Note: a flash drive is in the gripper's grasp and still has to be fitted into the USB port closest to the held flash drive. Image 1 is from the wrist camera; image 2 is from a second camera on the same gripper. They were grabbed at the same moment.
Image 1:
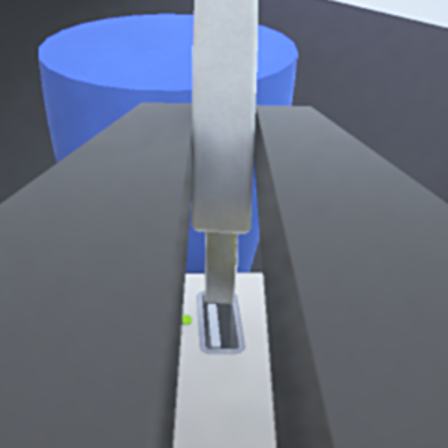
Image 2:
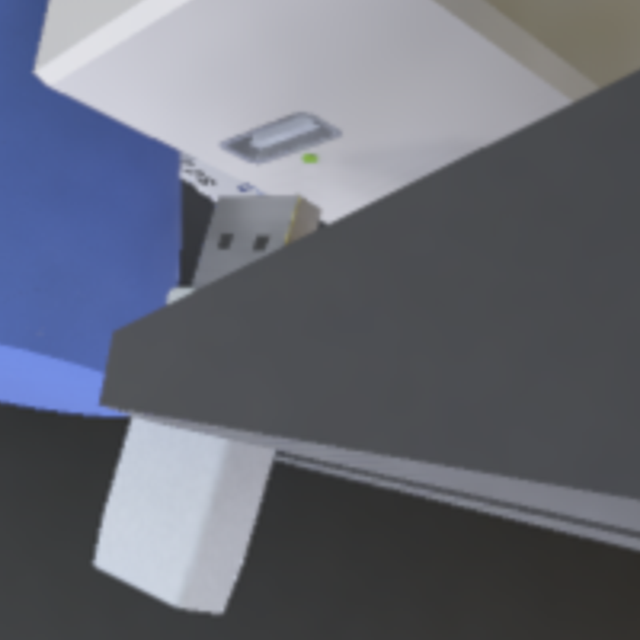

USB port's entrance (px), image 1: [219, 320]
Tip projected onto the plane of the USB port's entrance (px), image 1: [220, 321]
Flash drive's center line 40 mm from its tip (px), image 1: [227, 27]
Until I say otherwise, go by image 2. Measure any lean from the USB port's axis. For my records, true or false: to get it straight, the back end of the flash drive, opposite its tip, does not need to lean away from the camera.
True
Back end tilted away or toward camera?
away
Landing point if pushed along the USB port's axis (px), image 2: [279, 138]
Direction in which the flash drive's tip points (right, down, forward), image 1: [0.00, 0.97, 0.25]
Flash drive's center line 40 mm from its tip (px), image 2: [170, 537]
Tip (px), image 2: [269, 201]
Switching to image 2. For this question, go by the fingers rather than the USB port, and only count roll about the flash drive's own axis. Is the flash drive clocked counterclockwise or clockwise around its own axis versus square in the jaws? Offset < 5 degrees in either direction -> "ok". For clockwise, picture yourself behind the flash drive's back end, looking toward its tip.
ok
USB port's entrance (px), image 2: [278, 139]
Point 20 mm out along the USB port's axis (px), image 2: [250, 304]
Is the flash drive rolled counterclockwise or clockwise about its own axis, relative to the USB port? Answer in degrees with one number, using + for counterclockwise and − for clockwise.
-8.3
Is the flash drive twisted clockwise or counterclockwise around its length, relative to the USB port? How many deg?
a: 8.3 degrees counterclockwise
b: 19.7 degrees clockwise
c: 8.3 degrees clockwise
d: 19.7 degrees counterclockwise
c
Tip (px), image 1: [221, 283]
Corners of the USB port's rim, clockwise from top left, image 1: [201, 294], [231, 294], [239, 349], [205, 349]
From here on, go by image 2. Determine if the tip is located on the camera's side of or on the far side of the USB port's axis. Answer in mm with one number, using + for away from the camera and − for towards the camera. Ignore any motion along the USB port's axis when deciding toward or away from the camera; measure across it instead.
-0.3
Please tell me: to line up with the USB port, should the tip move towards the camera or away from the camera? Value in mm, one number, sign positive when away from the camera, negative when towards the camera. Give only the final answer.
0.3
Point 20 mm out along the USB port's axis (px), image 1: [223, 215]
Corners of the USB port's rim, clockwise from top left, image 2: [224, 145], [304, 114], [336, 133], [255, 161]
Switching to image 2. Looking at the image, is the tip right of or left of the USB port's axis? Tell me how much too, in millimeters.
Right, 0.2 mm
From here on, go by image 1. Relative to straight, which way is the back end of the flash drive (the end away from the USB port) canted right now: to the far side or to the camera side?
Far side
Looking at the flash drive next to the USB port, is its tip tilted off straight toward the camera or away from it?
Its tip is tilted off toward the camera.
